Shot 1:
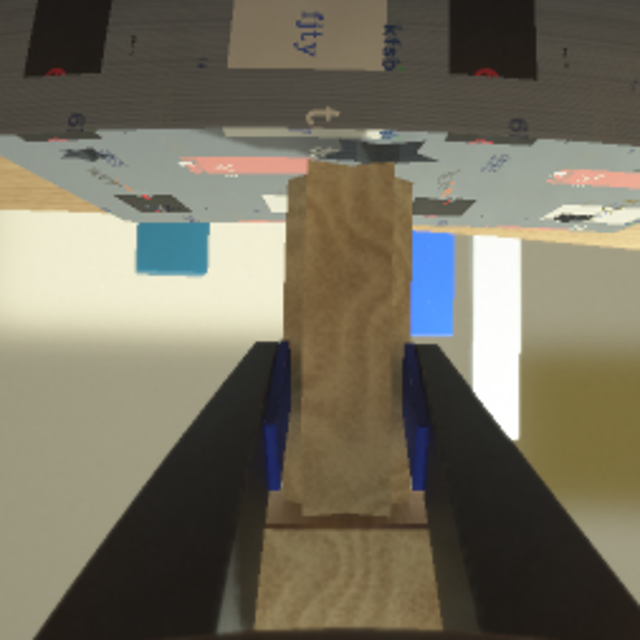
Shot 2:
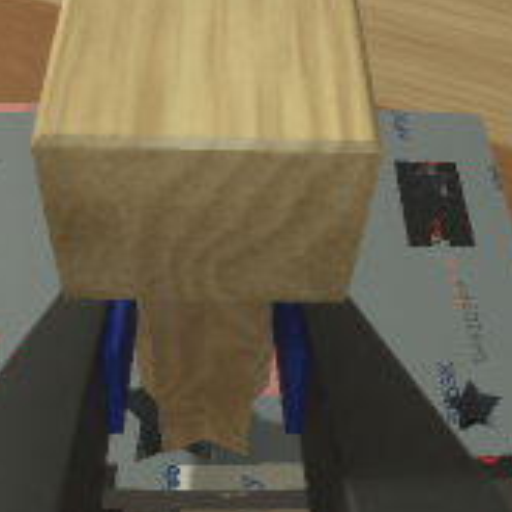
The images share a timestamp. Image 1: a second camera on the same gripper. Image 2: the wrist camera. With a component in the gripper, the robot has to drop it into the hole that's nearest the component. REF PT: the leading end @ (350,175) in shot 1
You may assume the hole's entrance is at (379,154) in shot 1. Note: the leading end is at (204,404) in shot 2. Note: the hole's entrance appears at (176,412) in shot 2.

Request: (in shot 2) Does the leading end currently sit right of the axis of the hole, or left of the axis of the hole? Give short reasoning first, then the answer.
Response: Leading end at (204,404), hole at (176,412)
Gap along the axis ≈ 5.4 mm
Pushed straight in, it lands at (204,415)
Its miss has a component of 27.6 px right
Scale that way ≈ 4.32 px/mm
Offset = 27.6 / 4.32 = 6.4 mm
Final answer: Right
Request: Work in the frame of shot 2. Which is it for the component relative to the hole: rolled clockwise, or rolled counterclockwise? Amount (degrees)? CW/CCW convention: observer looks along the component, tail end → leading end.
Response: 0 degrees
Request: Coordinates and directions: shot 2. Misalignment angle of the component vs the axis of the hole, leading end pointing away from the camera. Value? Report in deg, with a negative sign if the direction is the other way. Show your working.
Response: Leading end at (204,404)
50 mm back along its center line: (204,282)
If it were straight, that would be at (204,274)
The difference has a component of 7.2 px closer to the camera
At about 4.64 px/mm, that's 7.2 / 4.64 = 1.6 mm
Its tail end leans asin(1.6 / 50) = 2° that way, so its leading end points farther from the camera
Final answer: 2
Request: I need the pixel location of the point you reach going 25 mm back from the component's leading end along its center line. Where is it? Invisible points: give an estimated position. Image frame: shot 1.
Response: (347,284)
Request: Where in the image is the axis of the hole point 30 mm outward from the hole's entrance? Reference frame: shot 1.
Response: (376,284)
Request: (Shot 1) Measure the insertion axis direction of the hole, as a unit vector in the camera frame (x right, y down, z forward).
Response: [0.01, -1.00, 0.04]
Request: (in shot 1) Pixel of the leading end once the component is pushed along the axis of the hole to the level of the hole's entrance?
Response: (351,152)
